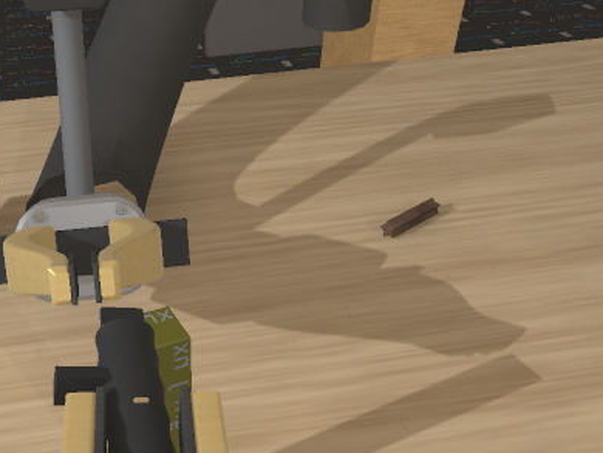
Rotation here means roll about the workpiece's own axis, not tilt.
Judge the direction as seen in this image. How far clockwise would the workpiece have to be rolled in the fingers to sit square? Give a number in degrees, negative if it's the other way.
-9
